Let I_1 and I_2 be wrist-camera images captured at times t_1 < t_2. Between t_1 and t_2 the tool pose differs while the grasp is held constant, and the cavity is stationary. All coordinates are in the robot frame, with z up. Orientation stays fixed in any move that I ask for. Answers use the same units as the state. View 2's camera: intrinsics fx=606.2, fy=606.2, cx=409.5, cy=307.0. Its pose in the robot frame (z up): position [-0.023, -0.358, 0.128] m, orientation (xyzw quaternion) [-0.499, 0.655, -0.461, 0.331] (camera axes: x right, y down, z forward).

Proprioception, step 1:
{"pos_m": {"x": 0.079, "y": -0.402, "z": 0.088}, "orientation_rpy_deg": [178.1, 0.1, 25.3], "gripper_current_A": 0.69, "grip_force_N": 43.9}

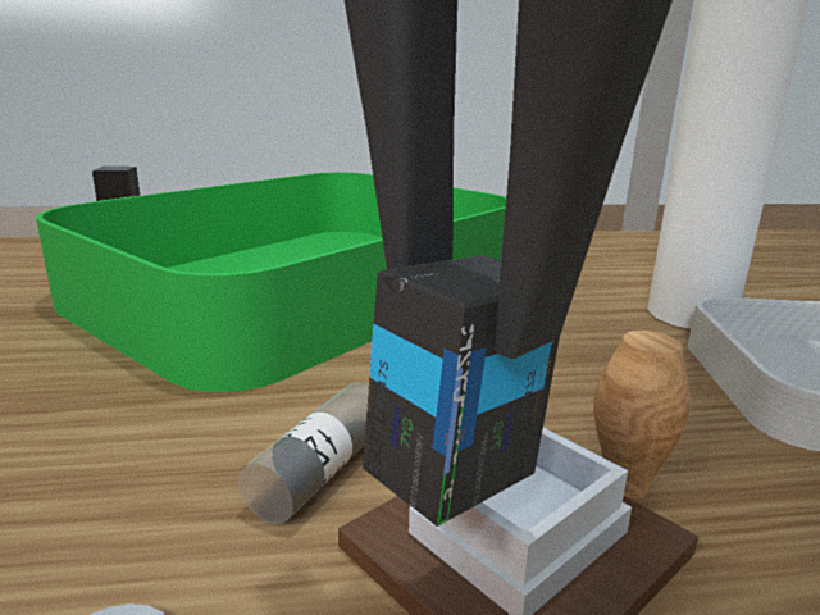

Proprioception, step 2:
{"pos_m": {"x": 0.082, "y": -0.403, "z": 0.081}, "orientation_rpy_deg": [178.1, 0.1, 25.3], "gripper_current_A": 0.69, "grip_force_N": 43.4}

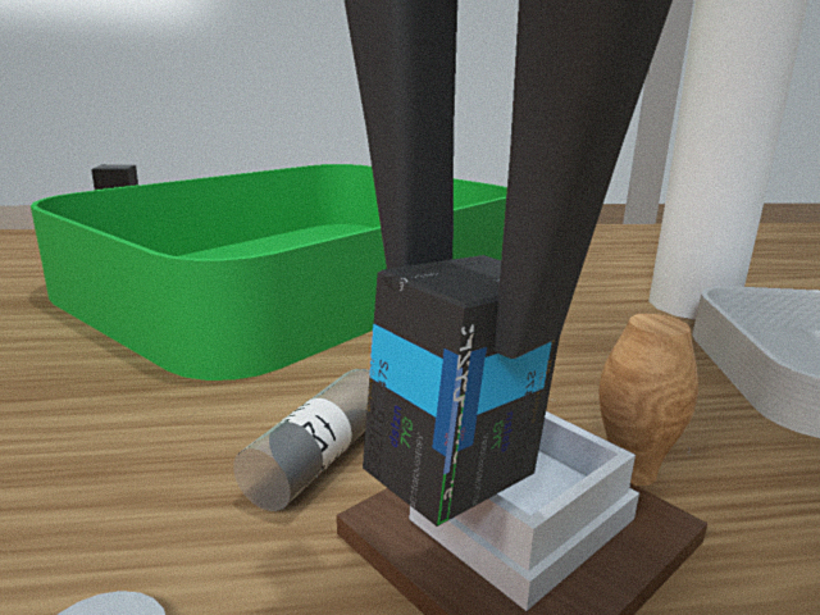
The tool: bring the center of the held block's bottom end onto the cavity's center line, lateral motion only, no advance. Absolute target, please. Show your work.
Now at {"x": 0.082, "y": -0.403, "z": 0.081}
Move by {"x": 0.012, "y": -0.027, "z": 0.000}
x: 0.082 + 0.012 = 0.094
y: -0.403 - 0.027 = -0.430
z: 0.081 + 0.000 = 0.081
Final answer: {"x": 0.094, "y": -0.430, "z": 0.081}
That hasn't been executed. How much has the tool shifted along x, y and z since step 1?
{"x": 0.003, "y": -0.001, "z": -0.007}
